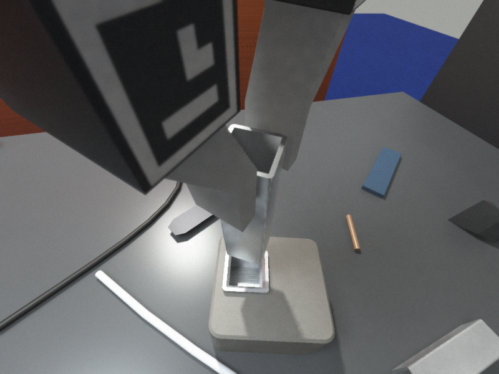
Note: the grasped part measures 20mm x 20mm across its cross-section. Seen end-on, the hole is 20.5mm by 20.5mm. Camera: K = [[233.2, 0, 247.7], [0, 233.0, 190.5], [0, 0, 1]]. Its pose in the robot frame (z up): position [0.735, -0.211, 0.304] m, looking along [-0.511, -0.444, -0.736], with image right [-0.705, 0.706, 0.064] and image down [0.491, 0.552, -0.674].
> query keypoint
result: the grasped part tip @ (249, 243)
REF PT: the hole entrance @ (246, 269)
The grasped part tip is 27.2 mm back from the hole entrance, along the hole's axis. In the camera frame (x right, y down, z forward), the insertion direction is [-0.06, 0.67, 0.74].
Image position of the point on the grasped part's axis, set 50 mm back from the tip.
(249, 189)
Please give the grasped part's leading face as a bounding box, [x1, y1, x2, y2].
[225, 223, 271, 265]
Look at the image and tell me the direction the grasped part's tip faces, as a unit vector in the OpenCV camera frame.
[0.00, 0.60, 0.80]
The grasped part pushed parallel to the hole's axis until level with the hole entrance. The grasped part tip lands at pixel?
(246, 264)
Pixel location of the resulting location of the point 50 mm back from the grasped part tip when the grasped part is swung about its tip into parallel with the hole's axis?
(257, 180)
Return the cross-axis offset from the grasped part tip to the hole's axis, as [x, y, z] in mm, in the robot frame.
[1.9, 2.1, 0.0]
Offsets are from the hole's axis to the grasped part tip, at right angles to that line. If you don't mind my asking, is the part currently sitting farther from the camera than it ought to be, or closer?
farther
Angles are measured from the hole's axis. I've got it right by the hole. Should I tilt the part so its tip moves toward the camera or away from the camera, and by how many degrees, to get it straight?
Tip toward the camera, 6°
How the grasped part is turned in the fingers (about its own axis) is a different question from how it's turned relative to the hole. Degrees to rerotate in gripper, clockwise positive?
+15°
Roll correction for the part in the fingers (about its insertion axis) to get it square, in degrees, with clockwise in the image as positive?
15°
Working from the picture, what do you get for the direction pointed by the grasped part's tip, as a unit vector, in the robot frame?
[-0.11, -0.02, -0.99]
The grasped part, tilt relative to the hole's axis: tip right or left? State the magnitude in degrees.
right, 3°
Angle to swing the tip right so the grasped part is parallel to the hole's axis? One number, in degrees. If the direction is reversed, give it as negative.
-3
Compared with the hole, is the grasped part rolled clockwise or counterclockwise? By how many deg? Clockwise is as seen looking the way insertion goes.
clockwise, 16°
